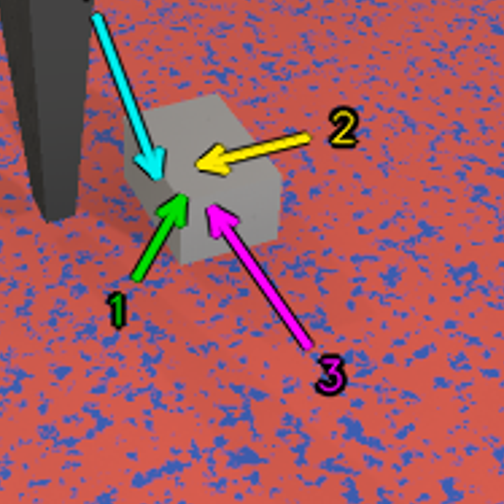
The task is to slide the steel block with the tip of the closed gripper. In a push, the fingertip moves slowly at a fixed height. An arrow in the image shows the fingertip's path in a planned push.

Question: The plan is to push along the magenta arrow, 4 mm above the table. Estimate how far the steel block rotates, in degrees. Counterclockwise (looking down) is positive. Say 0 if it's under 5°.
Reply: 0

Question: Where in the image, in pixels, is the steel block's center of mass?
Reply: (199, 176)

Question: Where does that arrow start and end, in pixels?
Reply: From (307, 345) to (212, 210)
